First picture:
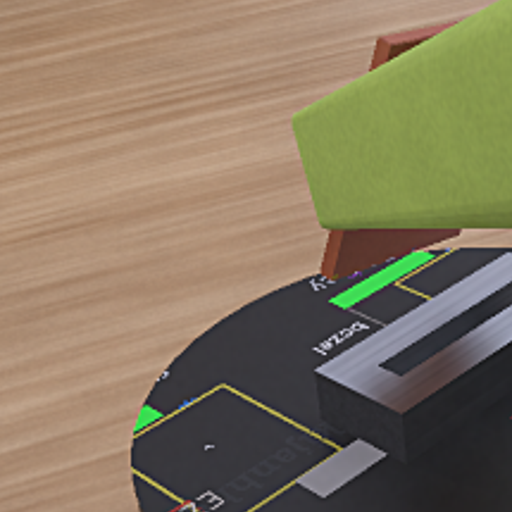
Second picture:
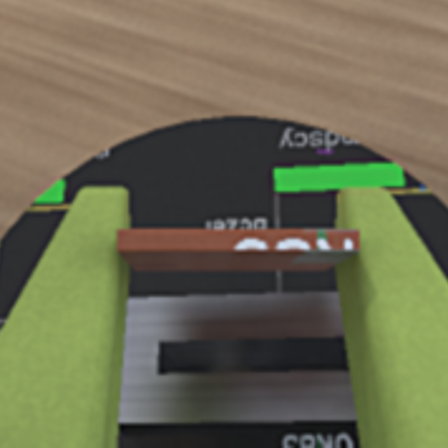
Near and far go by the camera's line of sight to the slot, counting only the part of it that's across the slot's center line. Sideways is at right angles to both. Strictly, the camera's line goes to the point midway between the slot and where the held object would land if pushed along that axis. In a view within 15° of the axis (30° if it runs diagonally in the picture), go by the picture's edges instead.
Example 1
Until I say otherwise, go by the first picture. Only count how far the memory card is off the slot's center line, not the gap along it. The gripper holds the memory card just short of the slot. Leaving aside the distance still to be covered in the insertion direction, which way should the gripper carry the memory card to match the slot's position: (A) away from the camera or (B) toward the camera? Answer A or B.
B
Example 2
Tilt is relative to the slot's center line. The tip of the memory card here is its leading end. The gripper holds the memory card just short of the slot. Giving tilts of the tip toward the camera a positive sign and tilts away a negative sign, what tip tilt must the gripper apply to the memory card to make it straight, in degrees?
+3.8°
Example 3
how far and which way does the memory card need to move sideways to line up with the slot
7.9 mm right
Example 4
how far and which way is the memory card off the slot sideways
7.9 mm left
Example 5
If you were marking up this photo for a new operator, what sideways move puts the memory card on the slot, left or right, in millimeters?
Right, 7.9 mm
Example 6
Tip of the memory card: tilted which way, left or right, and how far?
17.9° to the left
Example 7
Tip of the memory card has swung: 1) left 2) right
1
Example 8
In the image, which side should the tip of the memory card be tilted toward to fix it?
Right
